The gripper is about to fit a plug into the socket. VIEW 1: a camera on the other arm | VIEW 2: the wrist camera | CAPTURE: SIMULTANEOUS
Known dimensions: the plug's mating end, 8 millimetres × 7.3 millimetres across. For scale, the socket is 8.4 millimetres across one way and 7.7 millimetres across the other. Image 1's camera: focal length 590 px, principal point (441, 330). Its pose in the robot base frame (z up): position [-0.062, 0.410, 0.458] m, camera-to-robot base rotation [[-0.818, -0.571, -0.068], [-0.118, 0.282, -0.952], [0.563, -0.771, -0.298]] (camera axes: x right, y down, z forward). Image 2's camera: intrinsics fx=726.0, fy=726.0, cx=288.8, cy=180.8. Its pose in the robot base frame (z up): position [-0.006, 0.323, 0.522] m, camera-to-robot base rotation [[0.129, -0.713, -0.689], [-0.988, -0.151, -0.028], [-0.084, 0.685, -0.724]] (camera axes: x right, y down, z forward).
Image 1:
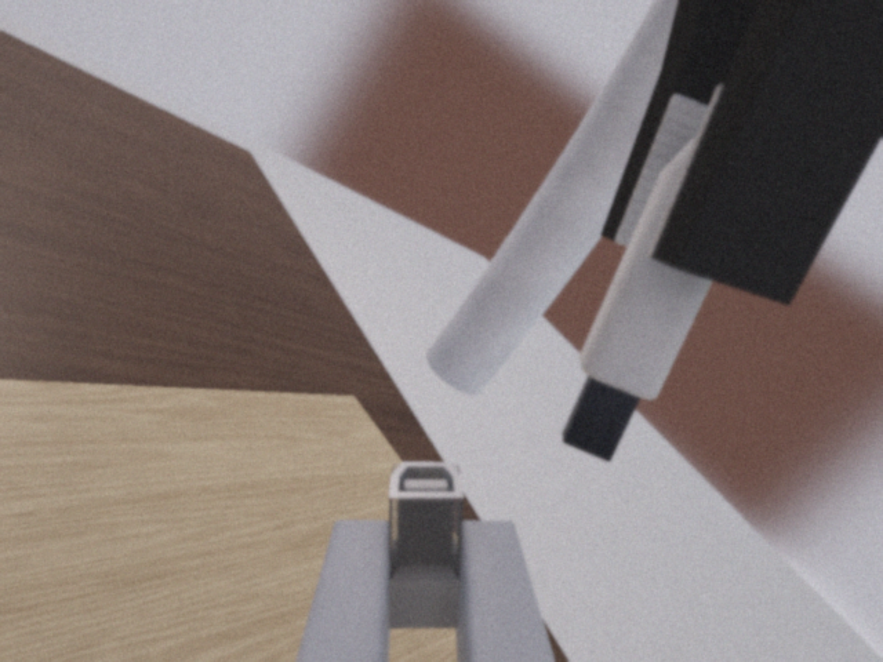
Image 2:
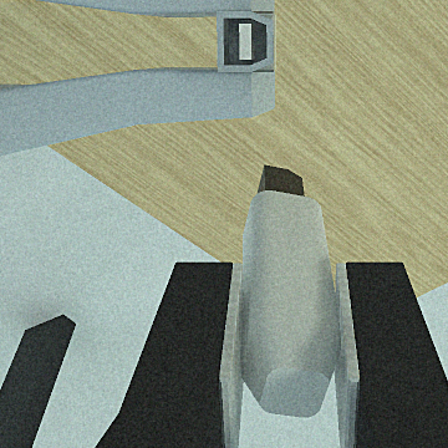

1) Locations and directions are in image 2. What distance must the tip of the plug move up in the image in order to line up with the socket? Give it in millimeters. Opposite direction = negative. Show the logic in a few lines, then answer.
Leading end at (278, 186), socket at (245, 41)
Gap along the axis ≈ 2.7 mm
Pushed straight in, it lands at (279, 183)
Its miss has a component of 141.9 px down in the image
Scale that way ≈ 5.48 px/mm
Offset = 141.9 / 5.48 = 25.9 mm
So: 25.9
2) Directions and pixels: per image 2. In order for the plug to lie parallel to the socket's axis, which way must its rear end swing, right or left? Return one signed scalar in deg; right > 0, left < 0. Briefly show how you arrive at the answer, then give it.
Leading end at (278, 186)
50 mm back along its center line: (294, 392)
If it were straight, that would be at (272, 270)
The difference has a component of 20.9 px right
At about 8.45 px/mm, that's 20.9 / 8.45 = 2.5 mm
Its rear end leans asin(2.5 / 50) = 3° that way, so its leading end points left
So: -3
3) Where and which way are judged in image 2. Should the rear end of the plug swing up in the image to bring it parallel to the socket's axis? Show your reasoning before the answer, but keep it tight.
Leading end at (278, 186)
50 mm back along its center line: (294, 392)
If it were straight, that would be at (272, 270)
The difference has a component of 130.4 px down in the image
At about 7.97 px/mm, that's 130.4 / 7.97 = 16.4 mm
Its rear end leans asin(16.4 / 50) = 19° that way, so its leading end points up in the image
So: Yes
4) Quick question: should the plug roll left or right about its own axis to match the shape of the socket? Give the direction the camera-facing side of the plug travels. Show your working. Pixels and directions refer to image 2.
Across its leading end, its midline runs from (259, 183) to (298, 190)
Matched to the socket, that would run from (258, 186) to (298, 186)
So it's rolled about 13° right
So: Left
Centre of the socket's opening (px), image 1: (426, 479)
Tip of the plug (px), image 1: (584, 445)
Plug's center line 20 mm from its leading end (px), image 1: (635, 334)
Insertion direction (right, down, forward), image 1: [-0.03, 0.96, 0.29]
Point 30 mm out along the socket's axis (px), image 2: (232, 41)
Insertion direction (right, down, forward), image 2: [0.00, -0.19, 0.98]
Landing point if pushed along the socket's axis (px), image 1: (582, 460)
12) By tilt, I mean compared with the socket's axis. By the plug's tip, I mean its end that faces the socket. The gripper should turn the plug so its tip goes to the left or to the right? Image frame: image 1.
So the tip goes to the right.
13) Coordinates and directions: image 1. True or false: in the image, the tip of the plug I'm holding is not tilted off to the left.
False
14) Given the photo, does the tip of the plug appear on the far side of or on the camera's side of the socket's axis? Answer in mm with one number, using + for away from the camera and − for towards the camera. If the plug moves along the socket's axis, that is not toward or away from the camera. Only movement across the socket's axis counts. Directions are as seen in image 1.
10.4
